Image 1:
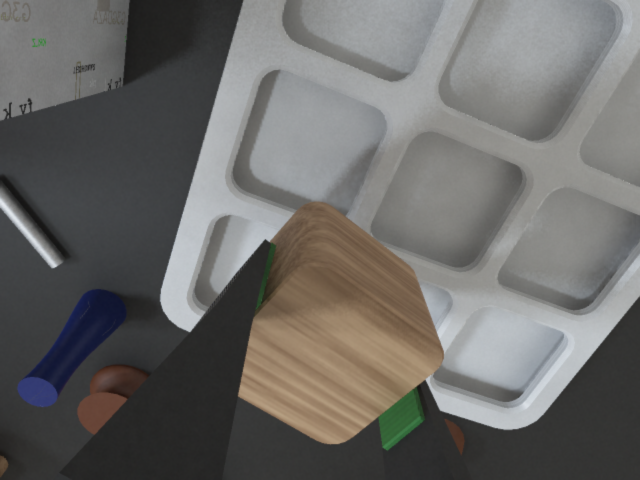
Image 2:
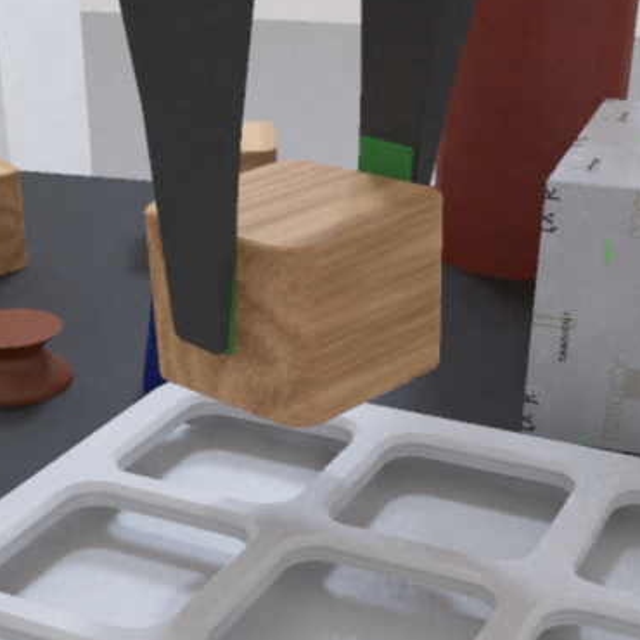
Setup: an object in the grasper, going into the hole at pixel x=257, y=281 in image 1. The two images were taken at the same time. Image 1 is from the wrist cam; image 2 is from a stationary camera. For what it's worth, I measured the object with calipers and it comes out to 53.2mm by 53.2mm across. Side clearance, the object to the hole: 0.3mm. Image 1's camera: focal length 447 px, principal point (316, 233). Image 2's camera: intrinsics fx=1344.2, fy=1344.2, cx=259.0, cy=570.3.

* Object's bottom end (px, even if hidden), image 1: (323, 285)
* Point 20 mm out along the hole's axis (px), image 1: (251, 305)
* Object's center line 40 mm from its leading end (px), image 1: (325, 362)
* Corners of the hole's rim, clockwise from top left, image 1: (217, 210), (333, 252), (292, 342), (186, 308)
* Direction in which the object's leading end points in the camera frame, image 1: [0.00, -0.45, 0.89]
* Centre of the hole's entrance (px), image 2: (237, 443)
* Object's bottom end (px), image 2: (299, 367)
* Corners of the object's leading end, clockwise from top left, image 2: (150, 374), (297, 313), (449, 360), (302, 433)
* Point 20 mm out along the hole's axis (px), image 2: (235, 376)
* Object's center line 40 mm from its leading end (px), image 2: (293, 206)
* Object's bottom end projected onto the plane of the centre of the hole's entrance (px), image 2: (298, 497)
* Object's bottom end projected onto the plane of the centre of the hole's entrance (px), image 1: (323, 243)

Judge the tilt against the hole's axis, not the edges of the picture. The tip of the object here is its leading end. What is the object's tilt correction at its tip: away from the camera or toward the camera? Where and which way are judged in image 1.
The tip needs 2° away from the camera.

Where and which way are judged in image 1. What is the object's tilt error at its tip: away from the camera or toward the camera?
The tip is off by 2° toward the camera.

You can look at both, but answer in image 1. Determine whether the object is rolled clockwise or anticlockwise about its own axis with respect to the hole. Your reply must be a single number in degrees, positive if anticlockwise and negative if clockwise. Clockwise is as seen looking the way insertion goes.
-18

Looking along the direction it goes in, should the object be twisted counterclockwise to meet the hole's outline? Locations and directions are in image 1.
Yes.

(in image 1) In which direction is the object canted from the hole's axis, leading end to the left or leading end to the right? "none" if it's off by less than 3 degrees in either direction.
none

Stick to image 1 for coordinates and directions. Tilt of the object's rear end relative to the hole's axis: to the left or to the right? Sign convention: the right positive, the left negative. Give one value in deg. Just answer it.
1

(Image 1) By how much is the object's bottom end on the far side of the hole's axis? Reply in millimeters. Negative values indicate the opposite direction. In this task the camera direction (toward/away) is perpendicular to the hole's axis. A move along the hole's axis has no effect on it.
-23.9
